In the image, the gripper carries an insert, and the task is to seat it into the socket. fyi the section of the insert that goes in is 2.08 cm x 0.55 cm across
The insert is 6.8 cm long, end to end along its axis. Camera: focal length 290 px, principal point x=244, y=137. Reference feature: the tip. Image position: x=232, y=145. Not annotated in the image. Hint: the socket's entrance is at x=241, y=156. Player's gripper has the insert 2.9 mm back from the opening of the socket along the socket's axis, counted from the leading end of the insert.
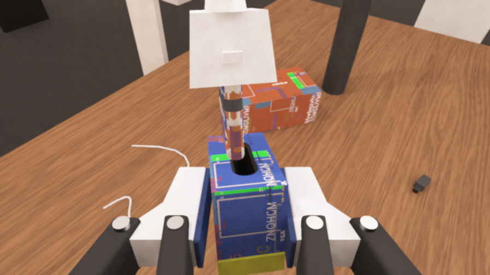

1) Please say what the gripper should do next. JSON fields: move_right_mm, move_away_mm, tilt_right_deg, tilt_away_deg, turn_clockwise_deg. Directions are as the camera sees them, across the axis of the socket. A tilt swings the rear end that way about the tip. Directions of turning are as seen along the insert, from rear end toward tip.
{"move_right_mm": 2.9, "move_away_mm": -2.7, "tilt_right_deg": 1, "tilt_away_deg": 0, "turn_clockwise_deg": 1}

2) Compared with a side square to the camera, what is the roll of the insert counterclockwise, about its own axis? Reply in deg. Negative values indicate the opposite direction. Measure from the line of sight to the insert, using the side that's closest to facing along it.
5.8

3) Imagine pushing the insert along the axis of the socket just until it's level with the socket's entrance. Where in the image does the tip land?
x=232, y=153

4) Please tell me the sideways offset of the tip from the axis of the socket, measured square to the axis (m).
0.0040 m
